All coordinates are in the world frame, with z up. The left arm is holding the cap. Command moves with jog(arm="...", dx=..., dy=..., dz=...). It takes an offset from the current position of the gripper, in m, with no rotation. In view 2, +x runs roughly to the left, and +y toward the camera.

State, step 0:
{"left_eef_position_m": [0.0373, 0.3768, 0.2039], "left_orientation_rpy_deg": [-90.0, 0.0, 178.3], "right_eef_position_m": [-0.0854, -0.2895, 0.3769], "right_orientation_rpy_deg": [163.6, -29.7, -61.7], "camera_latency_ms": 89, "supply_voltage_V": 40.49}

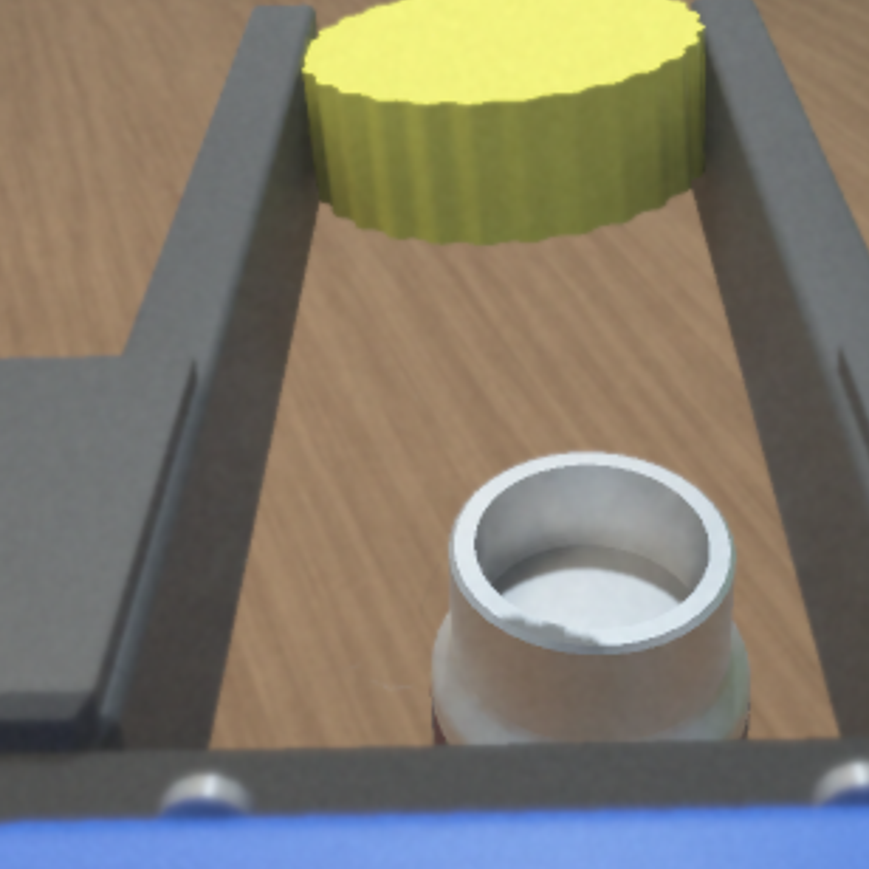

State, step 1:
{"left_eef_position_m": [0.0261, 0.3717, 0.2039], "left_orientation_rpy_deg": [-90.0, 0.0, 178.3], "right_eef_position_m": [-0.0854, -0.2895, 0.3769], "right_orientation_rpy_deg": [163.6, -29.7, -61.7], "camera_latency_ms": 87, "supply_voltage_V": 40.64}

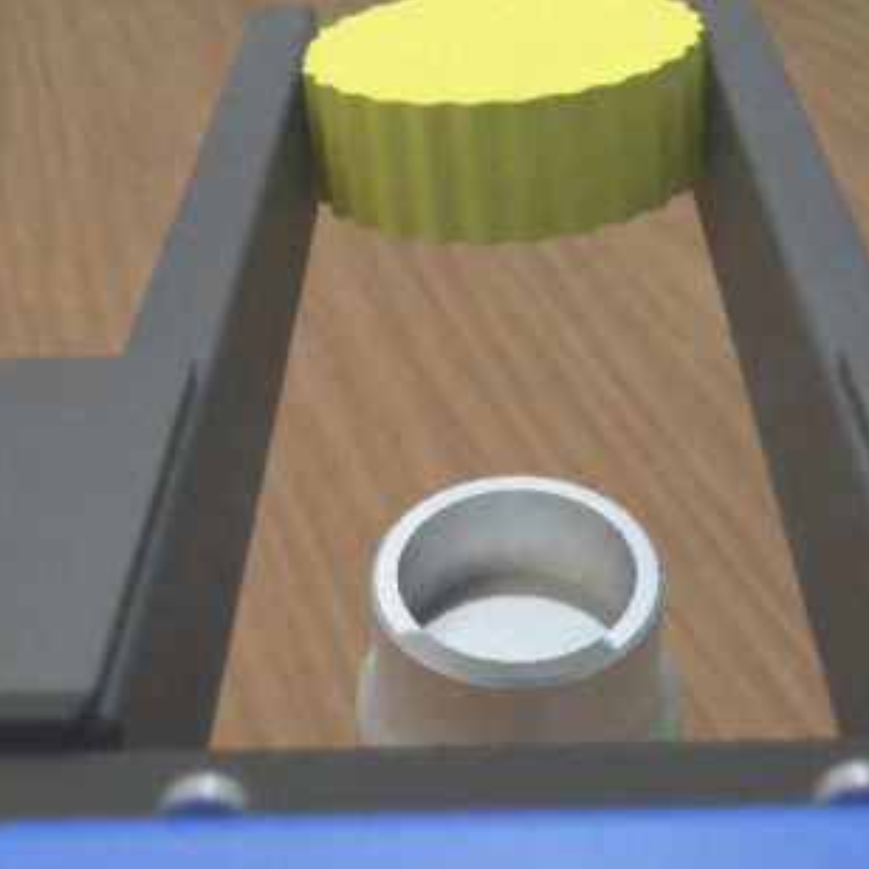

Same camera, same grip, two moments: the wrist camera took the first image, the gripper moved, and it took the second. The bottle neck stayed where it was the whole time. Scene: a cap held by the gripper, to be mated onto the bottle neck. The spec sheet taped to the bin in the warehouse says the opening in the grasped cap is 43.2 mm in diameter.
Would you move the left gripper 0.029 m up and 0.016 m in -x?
jog(arm="left", dx=-0.0160, dy=0.0000, dz=0.0290)

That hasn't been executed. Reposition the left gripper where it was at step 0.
jog(arm="left", dx=0.0112, dy=0.0051, dz=0.0000)

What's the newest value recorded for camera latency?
87 ms
